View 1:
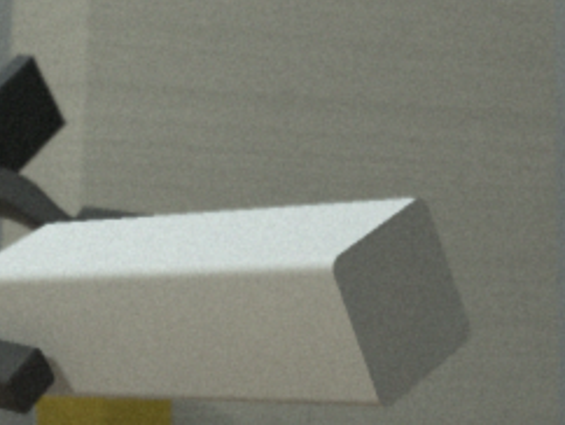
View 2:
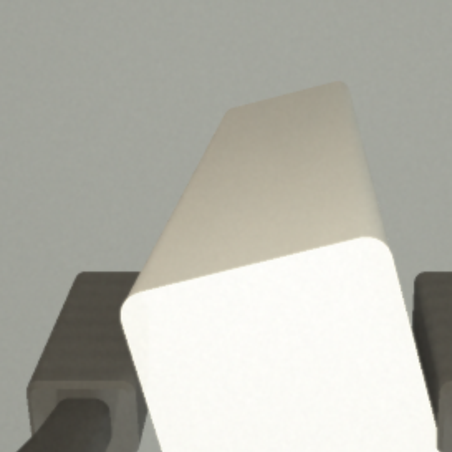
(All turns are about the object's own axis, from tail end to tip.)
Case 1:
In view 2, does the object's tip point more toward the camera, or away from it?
Away
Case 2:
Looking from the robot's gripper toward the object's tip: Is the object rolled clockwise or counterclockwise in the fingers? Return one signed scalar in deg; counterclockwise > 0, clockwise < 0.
15
